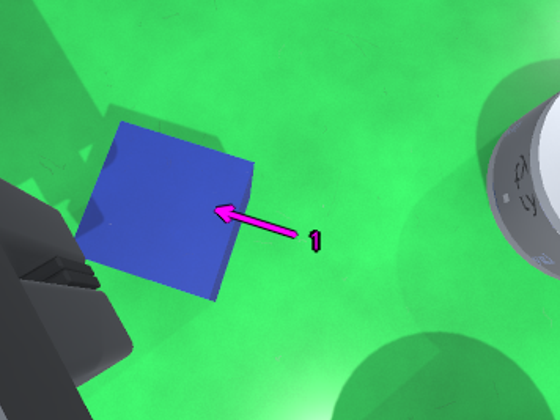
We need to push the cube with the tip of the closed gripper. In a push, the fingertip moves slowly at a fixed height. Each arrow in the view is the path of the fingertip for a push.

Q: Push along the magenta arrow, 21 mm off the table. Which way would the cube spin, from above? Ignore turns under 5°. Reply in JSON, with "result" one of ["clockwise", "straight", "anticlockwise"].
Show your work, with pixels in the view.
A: The push goes from (294, 234) to (217, 210).
In the view, it goes mostly left.
The center of mass is at (173, 221).
The push's line passes above the center of mass.
Pushing left, above the center of mass, turns it counterclockwise.
Answer: {"result": "anticlockwise"}
